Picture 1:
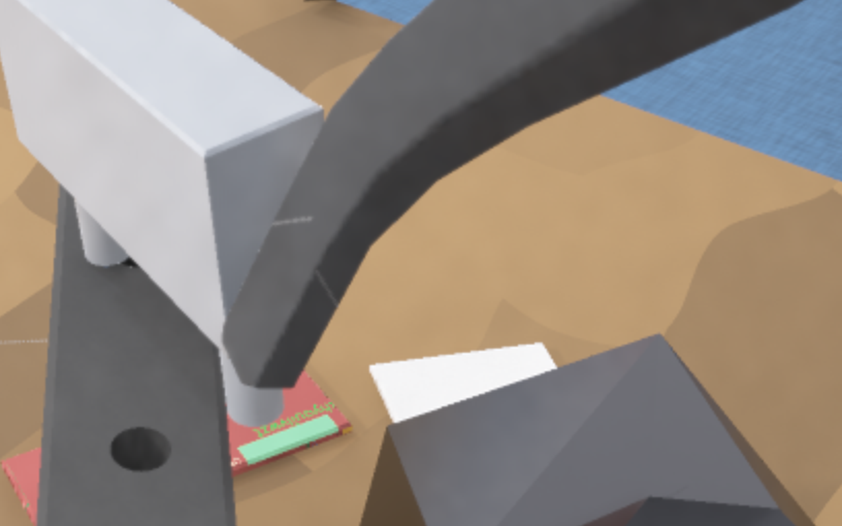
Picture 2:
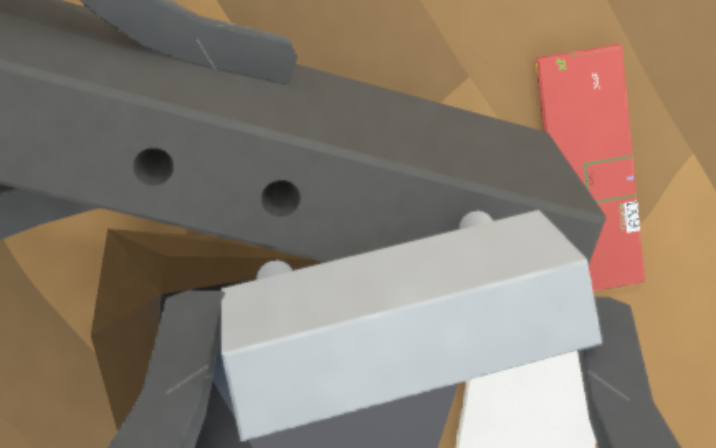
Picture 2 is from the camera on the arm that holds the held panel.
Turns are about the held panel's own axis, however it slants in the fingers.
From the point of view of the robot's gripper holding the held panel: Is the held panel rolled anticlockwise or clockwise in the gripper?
Anticlockwise
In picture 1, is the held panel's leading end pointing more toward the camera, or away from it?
Away
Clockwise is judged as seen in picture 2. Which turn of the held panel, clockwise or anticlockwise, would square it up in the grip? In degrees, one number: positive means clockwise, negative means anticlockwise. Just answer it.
12
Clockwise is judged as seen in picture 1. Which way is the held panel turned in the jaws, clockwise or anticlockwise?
Anticlockwise
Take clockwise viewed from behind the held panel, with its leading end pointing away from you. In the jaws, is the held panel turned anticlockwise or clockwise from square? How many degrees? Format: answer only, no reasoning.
Anticlockwise, 12 degrees
